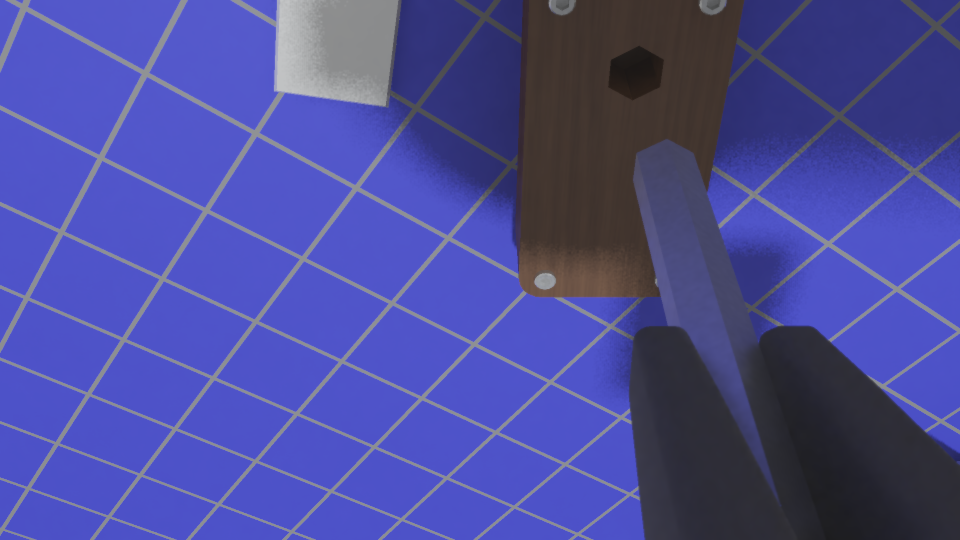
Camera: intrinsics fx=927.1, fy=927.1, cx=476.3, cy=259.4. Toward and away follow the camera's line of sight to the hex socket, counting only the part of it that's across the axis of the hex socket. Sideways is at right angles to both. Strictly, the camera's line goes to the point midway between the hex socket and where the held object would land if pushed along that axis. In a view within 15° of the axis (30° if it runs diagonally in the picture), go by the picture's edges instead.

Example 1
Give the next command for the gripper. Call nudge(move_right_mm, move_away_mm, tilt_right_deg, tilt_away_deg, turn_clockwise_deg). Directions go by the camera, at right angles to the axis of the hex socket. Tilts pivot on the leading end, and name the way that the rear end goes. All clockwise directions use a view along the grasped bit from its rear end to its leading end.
nudge(0.0, -0.1, 0, 0, 0)
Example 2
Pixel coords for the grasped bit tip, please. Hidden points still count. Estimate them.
(662, 164)
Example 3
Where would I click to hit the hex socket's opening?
(635, 73)
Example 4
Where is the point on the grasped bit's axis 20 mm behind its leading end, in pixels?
(685, 245)
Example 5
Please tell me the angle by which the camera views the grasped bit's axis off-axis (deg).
34.9 degrees
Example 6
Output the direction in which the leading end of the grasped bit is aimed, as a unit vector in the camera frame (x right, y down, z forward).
[0.00, -0.63, 0.78]
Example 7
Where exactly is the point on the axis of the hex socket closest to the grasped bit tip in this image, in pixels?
(662, 164)
